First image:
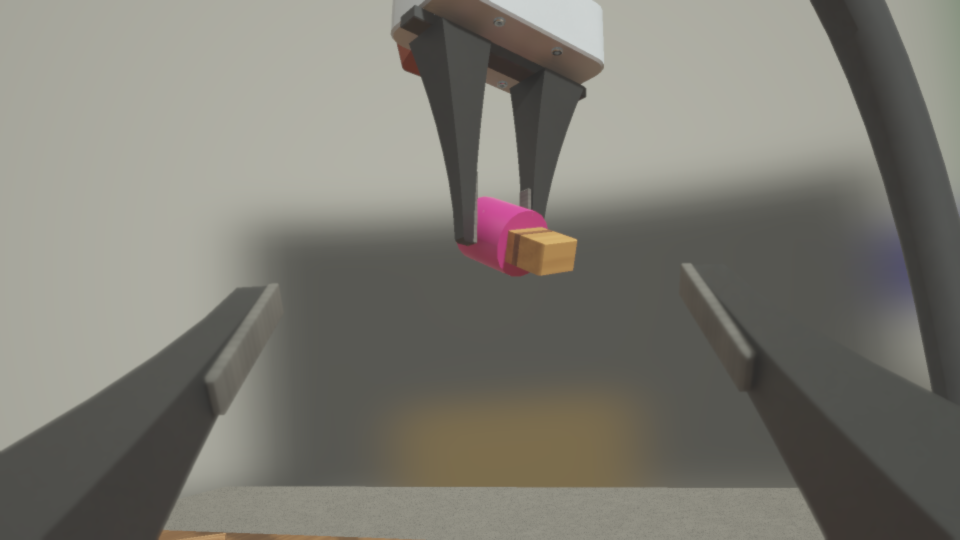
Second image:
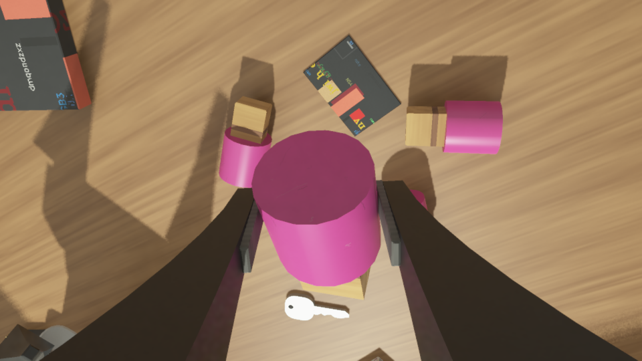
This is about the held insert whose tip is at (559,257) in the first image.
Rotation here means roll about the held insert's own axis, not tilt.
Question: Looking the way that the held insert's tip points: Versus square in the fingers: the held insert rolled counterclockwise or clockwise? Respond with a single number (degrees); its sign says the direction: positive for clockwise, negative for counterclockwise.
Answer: 16
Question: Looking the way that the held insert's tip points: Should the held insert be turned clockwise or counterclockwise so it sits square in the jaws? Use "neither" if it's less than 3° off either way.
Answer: counterclockwise
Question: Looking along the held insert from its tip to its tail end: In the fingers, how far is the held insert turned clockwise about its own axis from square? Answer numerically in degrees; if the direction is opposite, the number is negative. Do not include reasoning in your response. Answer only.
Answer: -16
